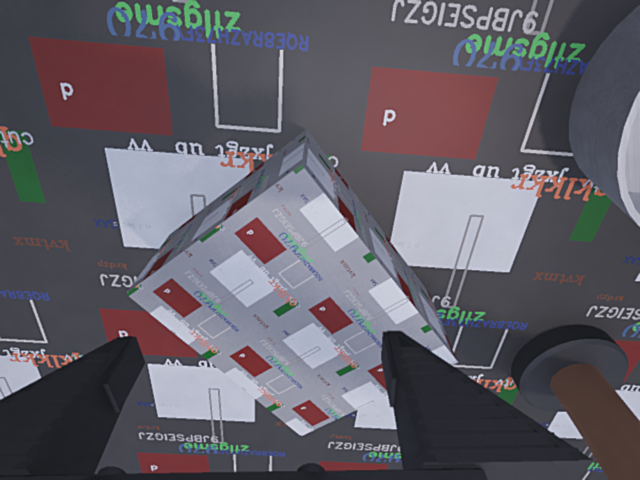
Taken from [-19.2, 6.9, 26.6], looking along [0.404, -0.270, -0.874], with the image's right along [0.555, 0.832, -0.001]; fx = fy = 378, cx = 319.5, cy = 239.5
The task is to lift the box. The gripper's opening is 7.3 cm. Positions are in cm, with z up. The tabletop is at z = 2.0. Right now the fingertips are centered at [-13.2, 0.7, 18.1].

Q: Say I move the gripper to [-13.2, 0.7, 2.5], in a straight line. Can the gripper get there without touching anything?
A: No.

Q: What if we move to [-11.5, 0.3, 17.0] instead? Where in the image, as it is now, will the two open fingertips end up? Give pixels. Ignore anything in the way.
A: [184, 359] and [391, 355]
